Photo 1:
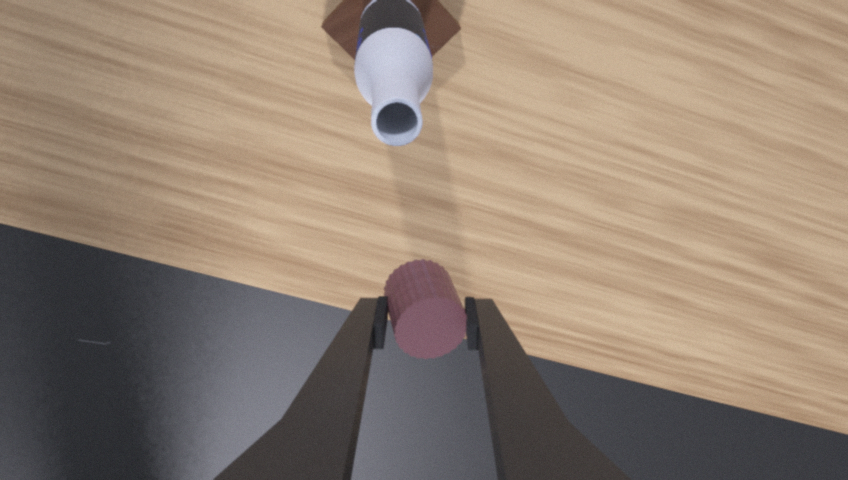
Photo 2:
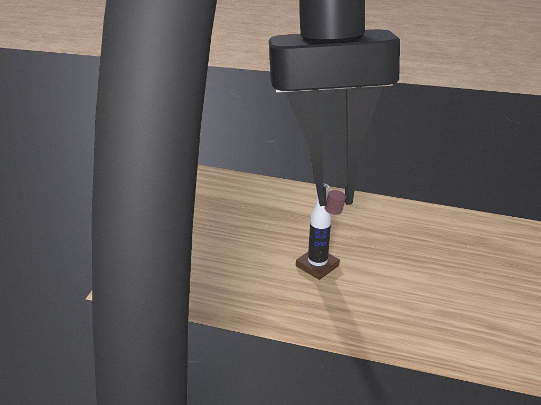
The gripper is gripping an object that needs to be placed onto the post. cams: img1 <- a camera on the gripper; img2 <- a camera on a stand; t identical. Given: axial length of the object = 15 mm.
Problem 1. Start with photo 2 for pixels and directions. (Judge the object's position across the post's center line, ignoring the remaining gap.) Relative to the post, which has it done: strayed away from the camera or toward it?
toward

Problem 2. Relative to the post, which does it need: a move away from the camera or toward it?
away

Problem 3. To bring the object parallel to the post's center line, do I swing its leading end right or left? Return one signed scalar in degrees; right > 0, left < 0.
8

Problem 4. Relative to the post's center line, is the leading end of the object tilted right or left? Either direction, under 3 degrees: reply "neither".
Left

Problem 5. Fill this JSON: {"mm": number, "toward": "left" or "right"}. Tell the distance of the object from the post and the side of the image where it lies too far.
{"mm": 11, "toward": "right"}

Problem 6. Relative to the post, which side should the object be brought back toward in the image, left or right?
Left

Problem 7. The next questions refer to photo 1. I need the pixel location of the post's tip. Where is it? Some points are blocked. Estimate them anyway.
(396, 122)

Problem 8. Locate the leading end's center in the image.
(417, 288)

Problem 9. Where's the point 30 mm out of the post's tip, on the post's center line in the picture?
(400, 183)

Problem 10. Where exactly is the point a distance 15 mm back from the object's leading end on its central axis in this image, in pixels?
(431, 327)

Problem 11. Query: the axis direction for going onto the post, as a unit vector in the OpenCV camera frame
[-0.05, -0.49, 0.87]

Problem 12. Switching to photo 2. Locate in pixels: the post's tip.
(323, 186)

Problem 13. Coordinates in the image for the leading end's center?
(333, 209)

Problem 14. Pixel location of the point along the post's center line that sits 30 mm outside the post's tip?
(325, 158)

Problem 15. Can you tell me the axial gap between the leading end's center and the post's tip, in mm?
1 mm

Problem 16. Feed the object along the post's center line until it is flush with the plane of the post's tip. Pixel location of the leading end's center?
(333, 210)

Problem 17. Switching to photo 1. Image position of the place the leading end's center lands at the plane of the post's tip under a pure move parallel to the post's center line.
(417, 285)

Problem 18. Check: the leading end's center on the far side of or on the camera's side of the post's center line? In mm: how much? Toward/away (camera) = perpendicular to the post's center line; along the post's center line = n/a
Far side, 40 mm

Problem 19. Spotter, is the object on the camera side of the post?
No
